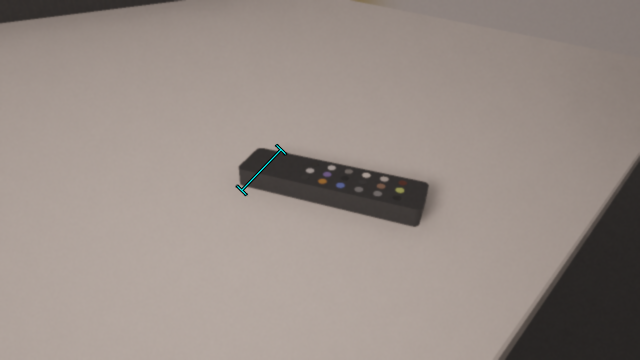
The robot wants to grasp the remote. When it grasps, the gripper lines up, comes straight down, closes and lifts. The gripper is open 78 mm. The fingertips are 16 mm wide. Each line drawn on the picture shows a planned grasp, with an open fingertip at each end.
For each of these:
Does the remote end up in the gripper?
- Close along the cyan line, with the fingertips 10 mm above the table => Yes
